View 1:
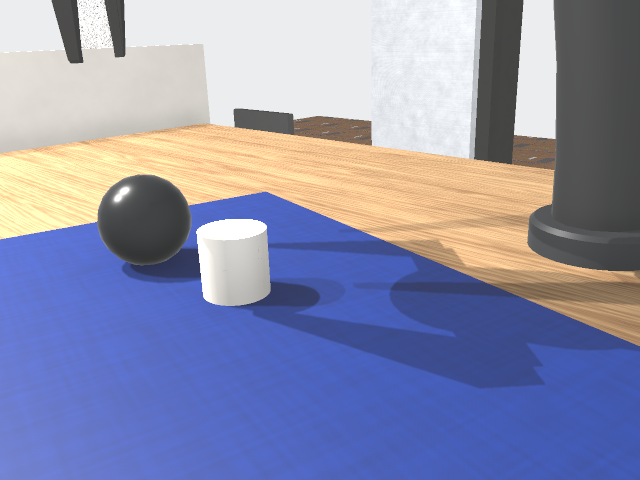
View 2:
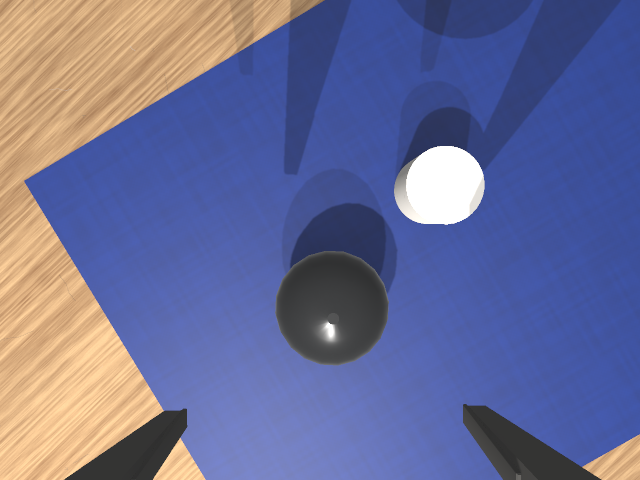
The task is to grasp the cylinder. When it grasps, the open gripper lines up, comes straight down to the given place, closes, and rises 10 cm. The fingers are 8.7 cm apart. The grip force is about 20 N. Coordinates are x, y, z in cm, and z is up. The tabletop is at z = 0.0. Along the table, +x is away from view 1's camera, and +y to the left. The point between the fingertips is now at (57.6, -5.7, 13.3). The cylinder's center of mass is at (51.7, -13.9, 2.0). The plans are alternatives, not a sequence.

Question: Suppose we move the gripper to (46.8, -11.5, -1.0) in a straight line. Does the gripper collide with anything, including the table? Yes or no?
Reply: Yes

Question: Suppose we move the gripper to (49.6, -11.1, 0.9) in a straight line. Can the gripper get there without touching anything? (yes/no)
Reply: no
